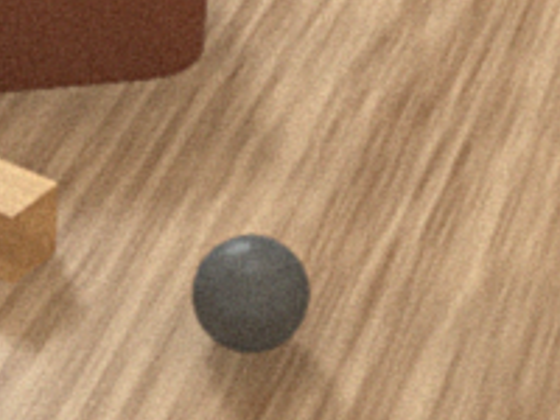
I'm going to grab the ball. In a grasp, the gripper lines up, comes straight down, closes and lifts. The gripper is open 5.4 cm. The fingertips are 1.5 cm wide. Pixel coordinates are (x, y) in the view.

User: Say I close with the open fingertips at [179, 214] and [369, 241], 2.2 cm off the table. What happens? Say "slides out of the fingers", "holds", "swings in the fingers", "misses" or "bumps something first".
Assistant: misses
